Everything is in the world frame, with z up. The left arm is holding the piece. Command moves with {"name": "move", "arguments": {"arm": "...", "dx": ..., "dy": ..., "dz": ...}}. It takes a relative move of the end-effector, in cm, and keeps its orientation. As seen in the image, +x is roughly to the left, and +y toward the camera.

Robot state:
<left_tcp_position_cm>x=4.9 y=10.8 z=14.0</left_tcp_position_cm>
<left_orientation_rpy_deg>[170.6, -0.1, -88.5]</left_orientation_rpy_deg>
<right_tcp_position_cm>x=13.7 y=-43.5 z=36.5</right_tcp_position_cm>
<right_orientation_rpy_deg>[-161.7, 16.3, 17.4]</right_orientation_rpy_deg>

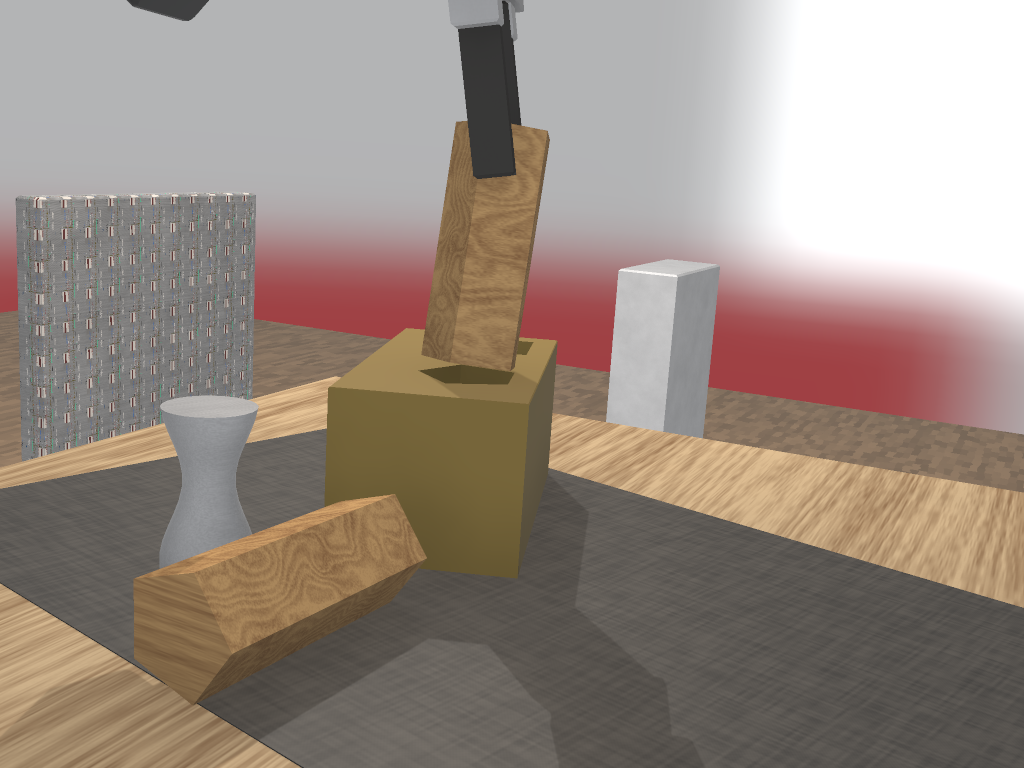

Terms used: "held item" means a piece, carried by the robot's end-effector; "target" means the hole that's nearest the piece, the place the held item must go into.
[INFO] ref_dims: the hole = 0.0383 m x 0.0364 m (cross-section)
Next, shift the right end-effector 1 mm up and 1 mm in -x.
{"name": "move", "arguments": {"arm": "right", "dx": -0.1, "dy": 0.0, "dz": 0.1}}
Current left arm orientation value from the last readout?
[170.6, -0.1, -88.5]
